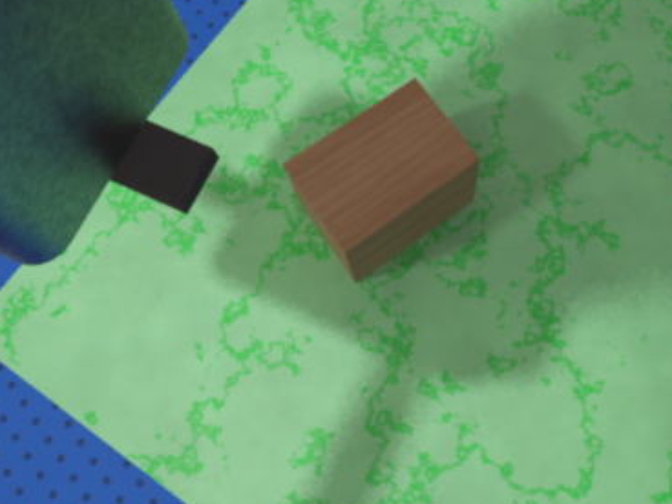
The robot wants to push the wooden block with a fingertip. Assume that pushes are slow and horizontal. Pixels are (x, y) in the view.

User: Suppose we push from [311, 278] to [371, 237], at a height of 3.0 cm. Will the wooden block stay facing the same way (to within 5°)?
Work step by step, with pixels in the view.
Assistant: In the view, it goes mostly right.
The center of mass is at [384, 183].
The push's line passes below the center of mass.
Pushing right, below the center of mass, turns it counterclockwise.
Answer: No.
